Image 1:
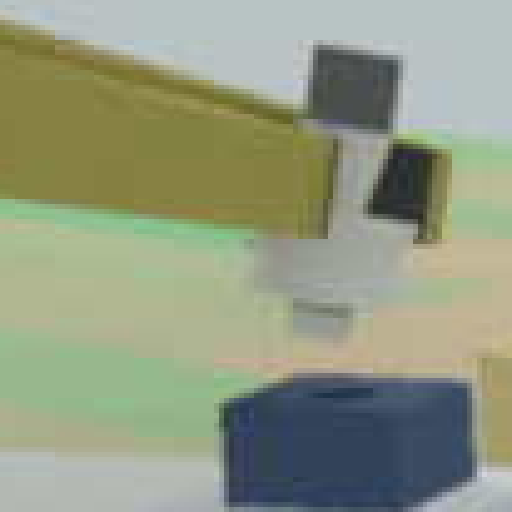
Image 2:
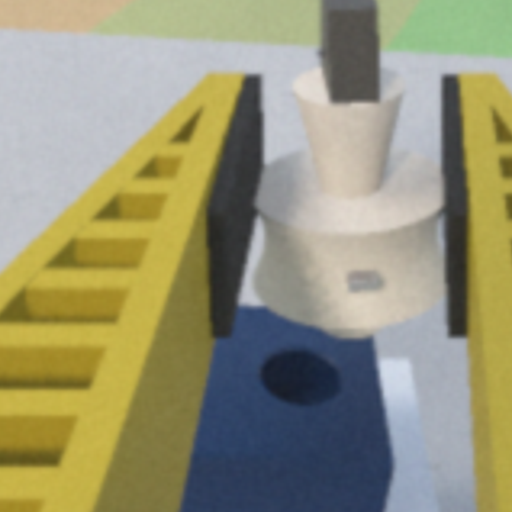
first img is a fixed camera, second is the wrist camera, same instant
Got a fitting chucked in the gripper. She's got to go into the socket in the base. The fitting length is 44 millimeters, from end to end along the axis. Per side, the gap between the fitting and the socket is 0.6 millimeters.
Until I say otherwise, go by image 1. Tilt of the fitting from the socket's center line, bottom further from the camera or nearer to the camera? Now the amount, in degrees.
4° nearer
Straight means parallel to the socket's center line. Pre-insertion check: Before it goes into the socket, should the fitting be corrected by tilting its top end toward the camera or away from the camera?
Its top end should be tilted 4° toward the camera.
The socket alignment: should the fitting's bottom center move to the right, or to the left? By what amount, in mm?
3.0 mm right
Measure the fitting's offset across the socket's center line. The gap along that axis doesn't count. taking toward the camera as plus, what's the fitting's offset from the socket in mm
+4.3 mm
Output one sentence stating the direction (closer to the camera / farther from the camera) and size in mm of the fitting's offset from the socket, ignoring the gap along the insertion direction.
The fitting is 4.3 mm closer to the camera.
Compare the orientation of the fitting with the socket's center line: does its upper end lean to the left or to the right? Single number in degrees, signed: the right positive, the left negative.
+11
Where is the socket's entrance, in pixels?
(340, 393)
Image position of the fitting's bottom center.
(317, 337)
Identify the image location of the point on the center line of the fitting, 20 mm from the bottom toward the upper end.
(336, 206)
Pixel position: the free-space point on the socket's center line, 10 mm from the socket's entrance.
(336, 329)
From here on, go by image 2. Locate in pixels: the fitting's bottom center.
(352, 319)
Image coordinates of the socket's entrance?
(300, 375)
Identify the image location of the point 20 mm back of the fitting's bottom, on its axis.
(350, 176)
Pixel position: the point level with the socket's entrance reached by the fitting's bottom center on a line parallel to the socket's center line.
(341, 380)
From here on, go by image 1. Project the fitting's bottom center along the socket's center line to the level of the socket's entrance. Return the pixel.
(320, 399)
